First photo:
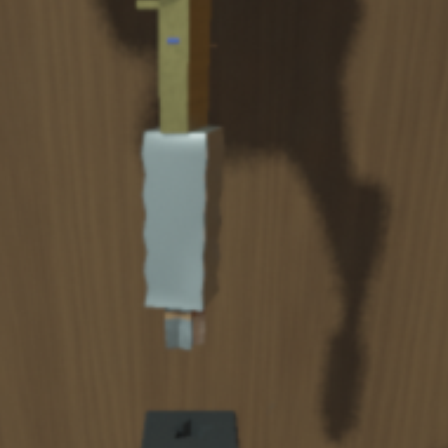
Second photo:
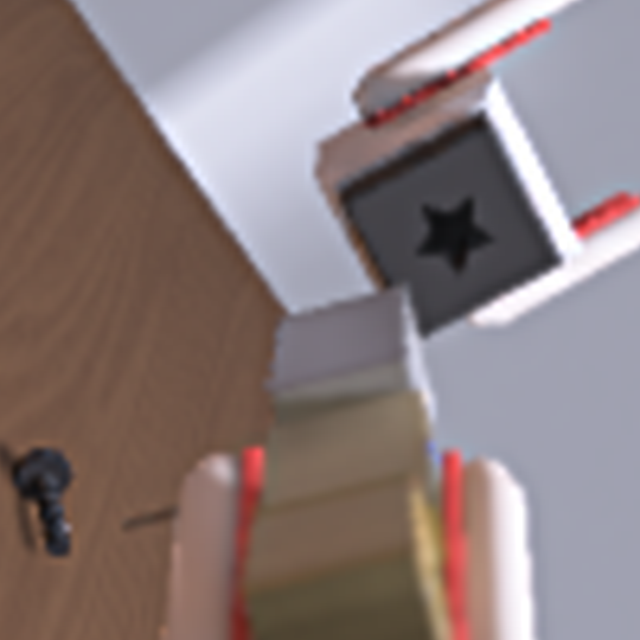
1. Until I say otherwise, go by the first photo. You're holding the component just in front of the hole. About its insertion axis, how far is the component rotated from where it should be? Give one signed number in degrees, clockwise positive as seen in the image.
+14°
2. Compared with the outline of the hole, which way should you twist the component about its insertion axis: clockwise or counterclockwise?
Twist it counterclockwise.
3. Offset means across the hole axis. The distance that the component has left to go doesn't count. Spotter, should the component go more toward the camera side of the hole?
Yes
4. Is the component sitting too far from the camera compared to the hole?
Yes
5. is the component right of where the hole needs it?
no
